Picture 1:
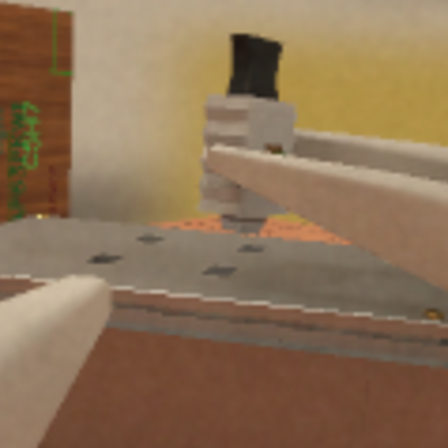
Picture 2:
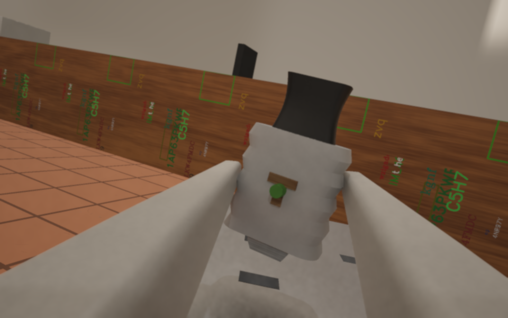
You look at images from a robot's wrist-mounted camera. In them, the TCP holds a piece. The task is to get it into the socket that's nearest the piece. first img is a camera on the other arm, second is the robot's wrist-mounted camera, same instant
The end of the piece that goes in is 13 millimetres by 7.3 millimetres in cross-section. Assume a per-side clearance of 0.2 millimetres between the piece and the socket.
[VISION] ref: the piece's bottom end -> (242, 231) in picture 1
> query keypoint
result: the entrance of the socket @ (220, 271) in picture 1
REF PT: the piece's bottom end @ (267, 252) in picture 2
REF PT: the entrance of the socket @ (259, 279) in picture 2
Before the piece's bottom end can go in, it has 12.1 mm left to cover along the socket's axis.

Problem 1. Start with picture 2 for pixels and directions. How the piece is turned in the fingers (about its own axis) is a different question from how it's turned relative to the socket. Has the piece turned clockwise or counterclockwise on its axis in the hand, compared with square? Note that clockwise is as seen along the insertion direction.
clockwise

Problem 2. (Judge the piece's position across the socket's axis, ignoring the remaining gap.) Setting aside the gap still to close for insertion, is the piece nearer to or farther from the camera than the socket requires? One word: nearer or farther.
nearer

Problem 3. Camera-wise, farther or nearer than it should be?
Nearer

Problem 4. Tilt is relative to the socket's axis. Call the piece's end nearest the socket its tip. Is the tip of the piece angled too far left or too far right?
Too far left

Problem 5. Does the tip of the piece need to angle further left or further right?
Further right

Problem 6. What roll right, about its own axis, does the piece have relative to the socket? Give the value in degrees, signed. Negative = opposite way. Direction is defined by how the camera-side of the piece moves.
-20.4

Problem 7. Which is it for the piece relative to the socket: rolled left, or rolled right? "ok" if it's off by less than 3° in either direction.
left

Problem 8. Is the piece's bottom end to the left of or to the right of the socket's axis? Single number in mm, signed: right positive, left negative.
0.8
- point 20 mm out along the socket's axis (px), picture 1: (224, 202)
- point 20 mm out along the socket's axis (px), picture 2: (271, 222)
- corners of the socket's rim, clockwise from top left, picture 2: (239, 270), (278, 278), (279, 289), (238, 281)
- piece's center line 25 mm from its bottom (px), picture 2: (291, 175)
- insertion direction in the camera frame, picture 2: [-0.20, 0.97, 0.13]
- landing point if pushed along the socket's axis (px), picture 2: (259, 288)
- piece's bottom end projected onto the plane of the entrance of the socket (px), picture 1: (240, 272)
